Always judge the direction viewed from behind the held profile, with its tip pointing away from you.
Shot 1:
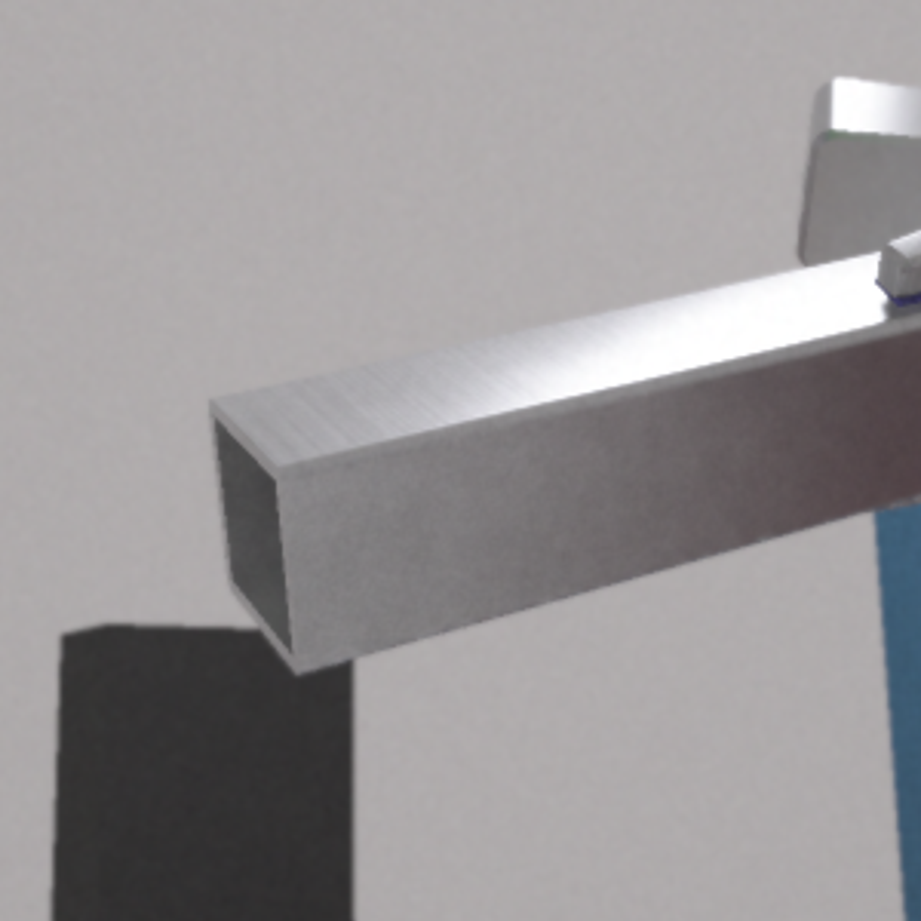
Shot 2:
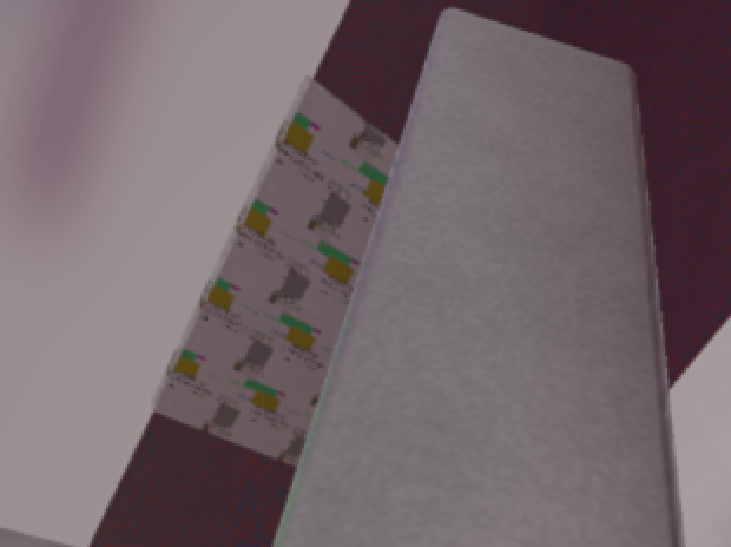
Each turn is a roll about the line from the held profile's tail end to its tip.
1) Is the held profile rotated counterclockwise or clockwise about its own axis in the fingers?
Clockwise
